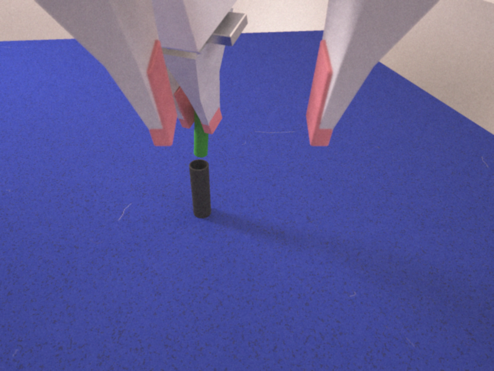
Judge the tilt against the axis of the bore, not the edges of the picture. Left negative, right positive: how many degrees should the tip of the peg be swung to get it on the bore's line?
4°
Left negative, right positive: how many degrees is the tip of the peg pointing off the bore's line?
-4°
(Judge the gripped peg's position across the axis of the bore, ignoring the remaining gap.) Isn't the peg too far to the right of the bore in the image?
Yes
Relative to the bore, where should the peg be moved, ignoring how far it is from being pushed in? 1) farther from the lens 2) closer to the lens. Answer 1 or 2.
2
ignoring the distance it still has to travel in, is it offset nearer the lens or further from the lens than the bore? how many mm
further from the lens, 3.5 mm
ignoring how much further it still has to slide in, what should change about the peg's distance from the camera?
make it closer
